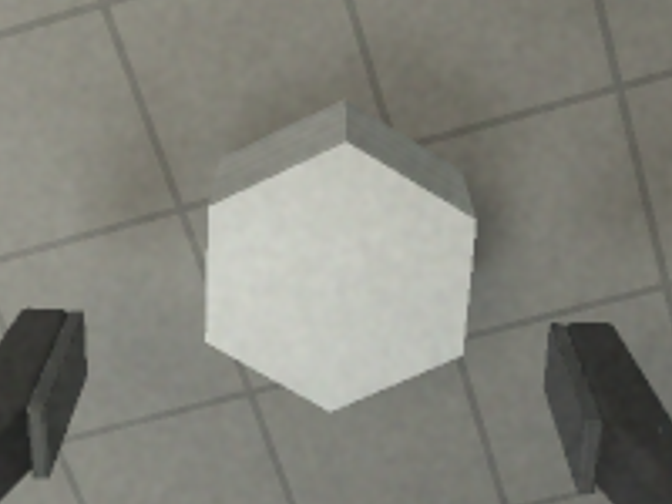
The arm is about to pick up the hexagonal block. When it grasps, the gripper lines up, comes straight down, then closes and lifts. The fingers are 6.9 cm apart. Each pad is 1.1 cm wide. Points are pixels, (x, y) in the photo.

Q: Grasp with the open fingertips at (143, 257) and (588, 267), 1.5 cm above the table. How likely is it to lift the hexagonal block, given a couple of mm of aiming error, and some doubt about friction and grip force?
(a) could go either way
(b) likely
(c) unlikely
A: b
